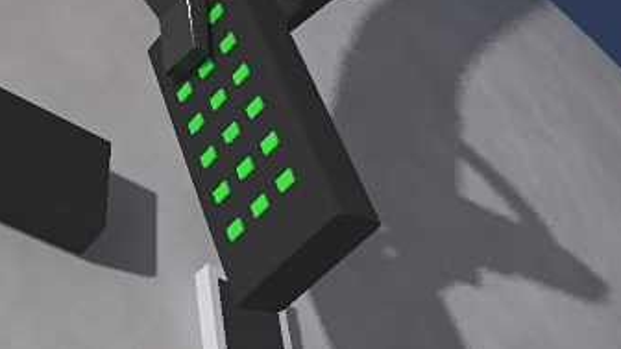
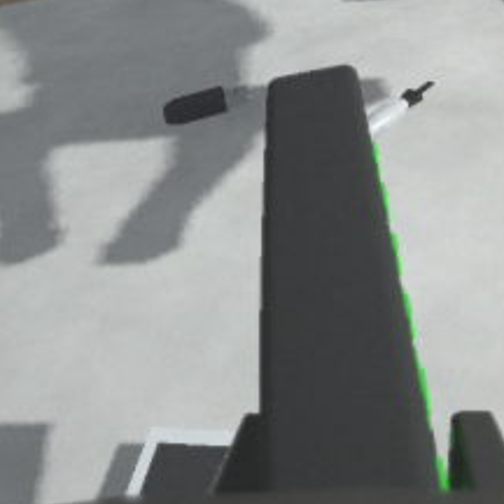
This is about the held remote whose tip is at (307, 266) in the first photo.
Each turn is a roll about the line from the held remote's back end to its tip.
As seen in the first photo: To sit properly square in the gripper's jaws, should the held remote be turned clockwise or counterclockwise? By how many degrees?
Counterclockwise, 8.2 degrees
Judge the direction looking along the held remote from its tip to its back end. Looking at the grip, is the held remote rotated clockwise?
Yes
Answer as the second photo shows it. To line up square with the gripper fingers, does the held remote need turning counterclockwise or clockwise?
Clockwise
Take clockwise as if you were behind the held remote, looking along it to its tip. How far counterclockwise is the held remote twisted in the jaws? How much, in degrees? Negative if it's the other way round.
8.2
